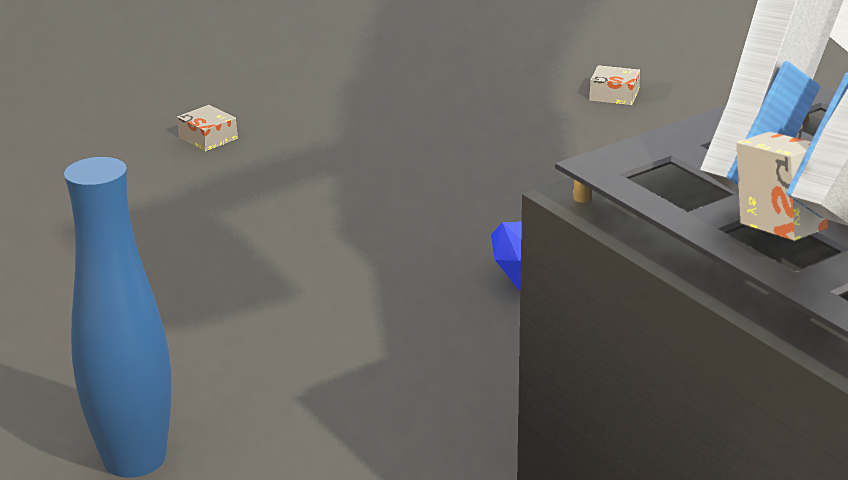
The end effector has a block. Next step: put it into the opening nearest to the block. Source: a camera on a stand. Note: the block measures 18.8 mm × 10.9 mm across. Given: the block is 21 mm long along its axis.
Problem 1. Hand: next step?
Tilt the block's upper end 8° to the right and 8° nearer to the camera, pivoting on its leading end. Twist it 2° anticlockwise, as seen from its upper end. Then slide it straight in.
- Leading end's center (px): (783, 226)
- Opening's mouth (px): (782, 238)
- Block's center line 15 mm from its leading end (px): (780, 168)
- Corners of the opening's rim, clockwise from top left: (724, 229), (770, 211), (842, 248), (795, 268)
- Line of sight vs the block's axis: 70°
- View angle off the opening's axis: 61°
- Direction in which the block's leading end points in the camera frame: [0.12, 0.93, 0.34]
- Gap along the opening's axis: 3 mm
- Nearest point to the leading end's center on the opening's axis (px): (784, 227)
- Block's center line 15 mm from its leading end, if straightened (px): (789, 171)
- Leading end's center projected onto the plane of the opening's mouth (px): (782, 237)
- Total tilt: 11°
